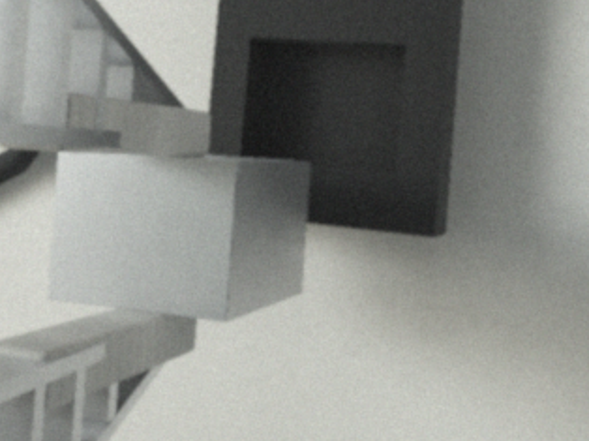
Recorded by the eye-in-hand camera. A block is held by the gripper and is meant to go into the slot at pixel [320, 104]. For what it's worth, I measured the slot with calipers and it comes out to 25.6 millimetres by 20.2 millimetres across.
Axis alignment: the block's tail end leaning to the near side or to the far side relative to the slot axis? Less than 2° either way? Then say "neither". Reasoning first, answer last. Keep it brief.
Leading end at (229, 220)
30 mm back along its center line: (142, 231)
If it were straight, that would be at (142, 231)
The difference has a component of 0.0 px to the near side
At about 7.25 px/mm, that's 0.0 / 7.25 = 0.0 mm
Its tail end leans asin(0.0 / 30) = 0° that way
=> neither
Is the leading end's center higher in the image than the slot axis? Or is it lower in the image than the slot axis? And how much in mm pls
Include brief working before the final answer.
Leading end at (229, 220), slot at (320, 104)
Gap along the axis ≈ 8.3 mm
Pushed straight in, it lands at (248, 217)
Its miss has a component of 115.4 px toward the bottom of the picture
Scale that way ≈ 6.32 px/mm
Offset = 115.4 / 6.32 = 18.3 mm
=> Lower, 18.3 mm
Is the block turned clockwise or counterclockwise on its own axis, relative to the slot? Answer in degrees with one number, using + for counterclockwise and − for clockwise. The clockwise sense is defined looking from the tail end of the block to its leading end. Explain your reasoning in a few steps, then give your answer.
Across its leading end, its midline runs from (225, 284) to (233, 156)
Matched to the slot, that would run from (223, 284) to (234, 156)
So it's rolled about 1° counterclockwise
=> 1
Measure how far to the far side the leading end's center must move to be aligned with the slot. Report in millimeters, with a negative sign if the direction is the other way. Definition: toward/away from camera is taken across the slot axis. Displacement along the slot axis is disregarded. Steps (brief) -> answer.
Leading end at (229, 220), slot at (320, 104)
Gap along the axis ≈ 8.3 mm
Pushed straight in, it lands at (248, 217)
Its miss has a component of 70.0 px to the far side
Scale that way ≈ 5.99 px/mm
Offset = 70.0 / 5.99 = 11.7 mm
=> -11.7
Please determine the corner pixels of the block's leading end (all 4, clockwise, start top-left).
(160, 151), (310, 162), (302, 293), (151, 275)
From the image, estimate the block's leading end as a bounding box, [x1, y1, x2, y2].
[151, 151, 310, 293]
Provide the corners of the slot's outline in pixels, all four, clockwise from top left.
(250, 36), (405, 44), (395, 175), (239, 161)
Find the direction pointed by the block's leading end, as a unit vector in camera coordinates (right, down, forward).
[0.33, 0.08, 0.94]
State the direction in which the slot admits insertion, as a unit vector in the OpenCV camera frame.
[0.33, 0.08, 0.94]
